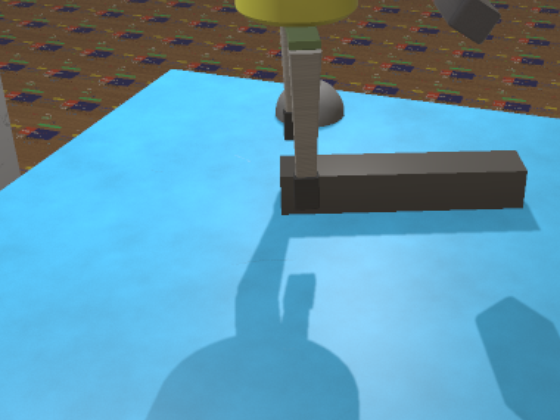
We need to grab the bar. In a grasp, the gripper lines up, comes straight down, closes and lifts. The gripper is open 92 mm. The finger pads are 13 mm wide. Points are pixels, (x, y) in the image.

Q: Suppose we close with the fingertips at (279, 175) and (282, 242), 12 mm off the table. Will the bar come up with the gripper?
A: Yes
